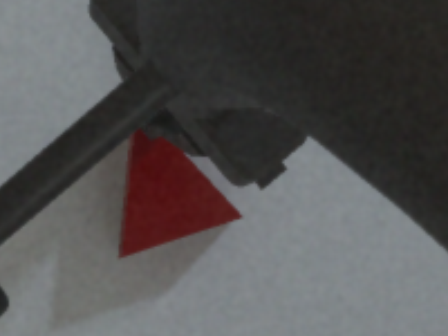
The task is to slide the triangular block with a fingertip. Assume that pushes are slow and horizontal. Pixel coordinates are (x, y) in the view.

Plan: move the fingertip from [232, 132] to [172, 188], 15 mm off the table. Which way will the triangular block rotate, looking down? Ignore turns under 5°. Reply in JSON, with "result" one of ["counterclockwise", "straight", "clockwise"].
{"result": "straight"}
